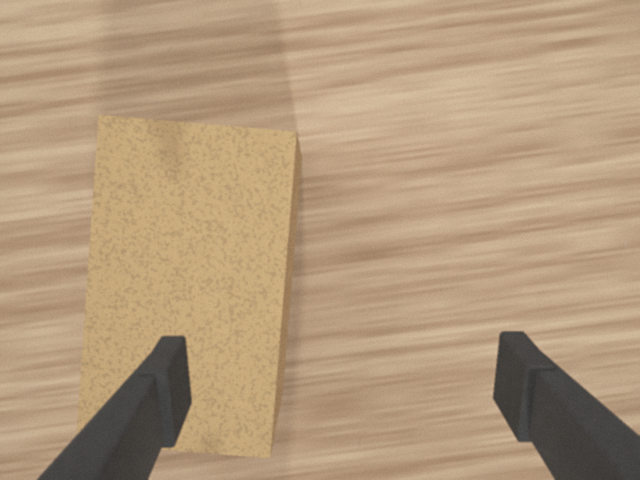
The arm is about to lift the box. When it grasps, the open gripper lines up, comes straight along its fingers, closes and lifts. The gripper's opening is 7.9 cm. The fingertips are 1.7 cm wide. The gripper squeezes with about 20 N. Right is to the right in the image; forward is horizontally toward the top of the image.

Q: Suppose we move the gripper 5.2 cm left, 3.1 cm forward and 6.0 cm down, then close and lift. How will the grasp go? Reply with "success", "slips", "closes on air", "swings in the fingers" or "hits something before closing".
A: success
